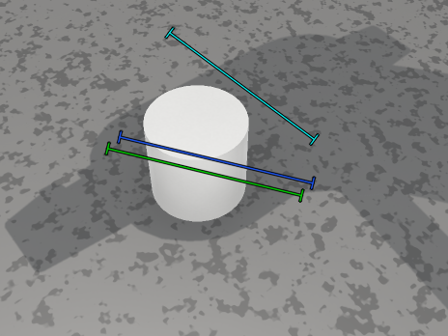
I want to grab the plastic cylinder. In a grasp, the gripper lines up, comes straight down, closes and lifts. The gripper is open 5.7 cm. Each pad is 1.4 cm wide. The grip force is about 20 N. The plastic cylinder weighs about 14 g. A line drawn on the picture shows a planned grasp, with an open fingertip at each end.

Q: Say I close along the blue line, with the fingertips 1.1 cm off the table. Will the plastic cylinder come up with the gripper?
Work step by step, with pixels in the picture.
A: Open fingertips: [119, 137] and [312, 183]
Way in: clear.
The fingers overlap it by 1.6 cm from their tips.
Width at the pads: 2.7 cm
Once gripped, the pads press on it head-on.
Weight: about 14 g
Center of mass: [197, 153], 0.1 cm horizontally from the middle of where it's gripped
The pads can hold that.
Answer: Yes.
